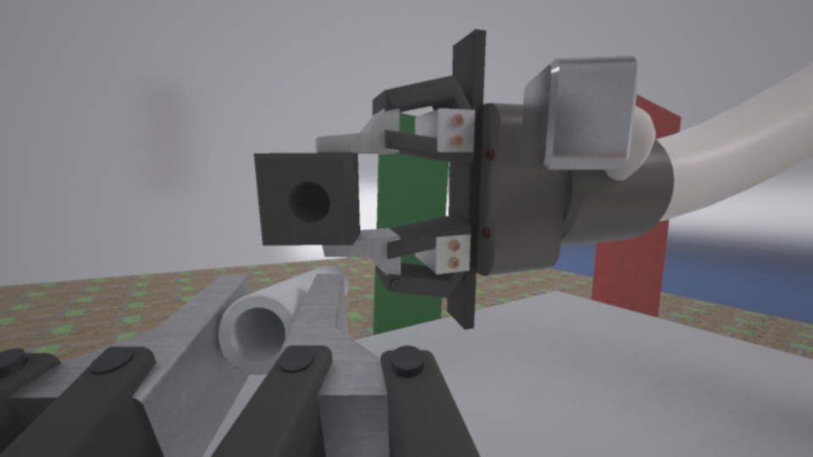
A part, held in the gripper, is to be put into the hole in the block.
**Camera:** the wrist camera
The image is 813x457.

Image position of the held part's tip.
(328, 285)
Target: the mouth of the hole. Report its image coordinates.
(309, 202)
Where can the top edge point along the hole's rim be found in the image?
(308, 181)
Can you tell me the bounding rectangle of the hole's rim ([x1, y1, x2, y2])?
[288, 181, 330, 222]
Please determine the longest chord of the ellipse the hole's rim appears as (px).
43 px
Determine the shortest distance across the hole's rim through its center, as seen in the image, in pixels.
40 px
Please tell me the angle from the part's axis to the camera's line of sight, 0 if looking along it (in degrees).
14 degrees
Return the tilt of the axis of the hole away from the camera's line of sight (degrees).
18 degrees
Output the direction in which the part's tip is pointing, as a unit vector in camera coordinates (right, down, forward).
[-0.03, 0.03, 1.00]
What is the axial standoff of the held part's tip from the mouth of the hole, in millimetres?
7.1 mm
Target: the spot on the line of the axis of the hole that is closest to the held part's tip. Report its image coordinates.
(303, 205)
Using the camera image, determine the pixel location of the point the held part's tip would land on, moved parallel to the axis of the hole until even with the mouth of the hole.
(332, 278)
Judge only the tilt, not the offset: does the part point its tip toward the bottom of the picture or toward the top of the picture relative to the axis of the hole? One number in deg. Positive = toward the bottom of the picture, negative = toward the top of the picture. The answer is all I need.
13
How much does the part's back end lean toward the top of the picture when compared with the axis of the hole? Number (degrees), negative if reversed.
13
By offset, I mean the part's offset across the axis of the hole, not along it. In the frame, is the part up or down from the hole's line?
It's down from the line in the frame.
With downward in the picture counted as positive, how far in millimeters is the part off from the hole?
+30.1 mm
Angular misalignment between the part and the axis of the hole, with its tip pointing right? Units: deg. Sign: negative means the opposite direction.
-1
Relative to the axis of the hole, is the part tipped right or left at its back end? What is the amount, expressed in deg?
Right, 1 degree
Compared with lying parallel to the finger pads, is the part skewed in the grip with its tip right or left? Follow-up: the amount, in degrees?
Left, 1 degree
